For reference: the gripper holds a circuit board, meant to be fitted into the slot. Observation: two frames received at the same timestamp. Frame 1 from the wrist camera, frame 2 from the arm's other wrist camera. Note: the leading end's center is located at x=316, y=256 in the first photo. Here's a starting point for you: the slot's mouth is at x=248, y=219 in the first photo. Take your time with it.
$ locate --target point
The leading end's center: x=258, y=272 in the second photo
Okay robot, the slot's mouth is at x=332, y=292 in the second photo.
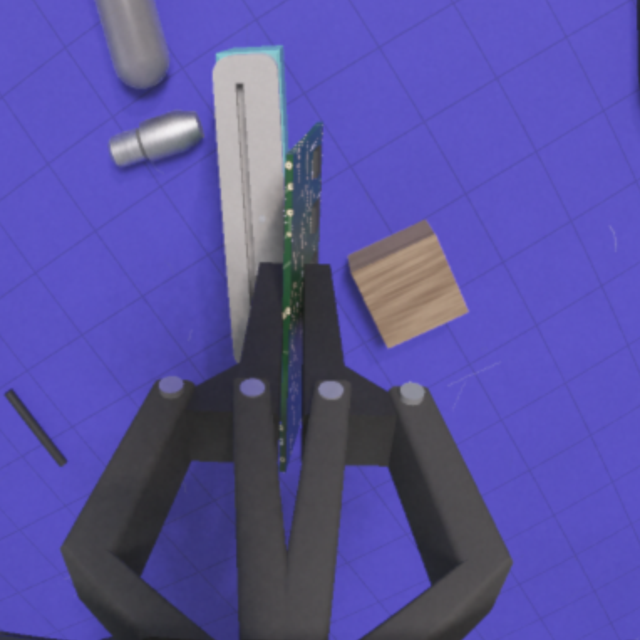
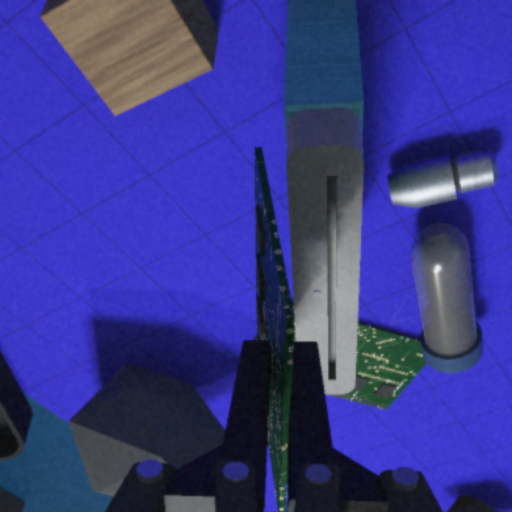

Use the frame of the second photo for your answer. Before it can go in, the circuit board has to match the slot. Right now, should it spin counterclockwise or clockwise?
counterclockwise
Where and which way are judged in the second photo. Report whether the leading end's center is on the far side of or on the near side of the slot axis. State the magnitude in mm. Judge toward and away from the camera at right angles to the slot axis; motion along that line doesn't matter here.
Near side, 9.9 mm
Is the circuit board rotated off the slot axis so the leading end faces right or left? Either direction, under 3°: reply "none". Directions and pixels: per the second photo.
Left
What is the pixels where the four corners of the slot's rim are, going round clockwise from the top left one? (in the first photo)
x=235, y=86, x=243, y=86, x=260, y=340, x=252, y=341
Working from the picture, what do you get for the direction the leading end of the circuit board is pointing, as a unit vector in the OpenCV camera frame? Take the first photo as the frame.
[0.18, -0.34, 0.92]
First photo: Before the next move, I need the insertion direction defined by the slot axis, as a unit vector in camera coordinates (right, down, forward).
[0.03, -0.34, 0.94]
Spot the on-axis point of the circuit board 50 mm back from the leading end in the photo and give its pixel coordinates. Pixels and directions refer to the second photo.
x=285, y=436
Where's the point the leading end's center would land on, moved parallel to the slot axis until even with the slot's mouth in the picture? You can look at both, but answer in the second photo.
x=259, y=264
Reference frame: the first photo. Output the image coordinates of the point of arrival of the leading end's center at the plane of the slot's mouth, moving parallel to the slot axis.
x=316, y=253
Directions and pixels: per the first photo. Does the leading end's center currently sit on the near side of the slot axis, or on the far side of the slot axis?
Far side
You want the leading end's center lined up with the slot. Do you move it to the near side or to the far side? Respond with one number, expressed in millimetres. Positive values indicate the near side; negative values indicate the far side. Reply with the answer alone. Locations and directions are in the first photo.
8.4
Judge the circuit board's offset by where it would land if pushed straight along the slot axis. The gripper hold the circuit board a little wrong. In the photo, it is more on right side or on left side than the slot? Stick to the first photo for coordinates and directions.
Right side
